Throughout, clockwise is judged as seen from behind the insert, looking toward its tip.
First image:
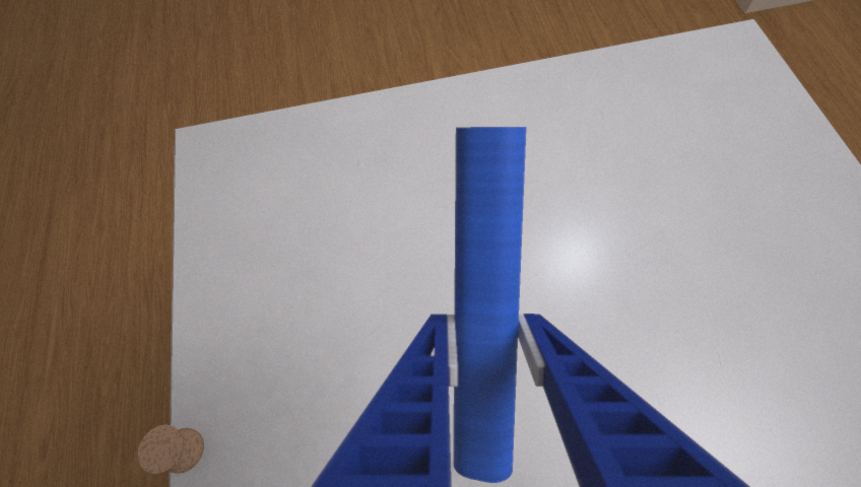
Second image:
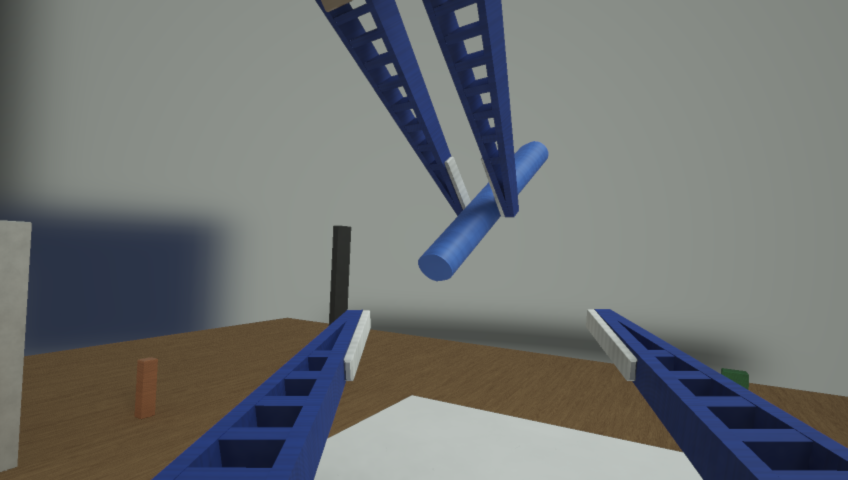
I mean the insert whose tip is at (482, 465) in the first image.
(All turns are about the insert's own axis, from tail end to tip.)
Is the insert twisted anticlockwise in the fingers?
No
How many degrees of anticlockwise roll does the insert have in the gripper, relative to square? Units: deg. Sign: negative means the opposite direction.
-15.8
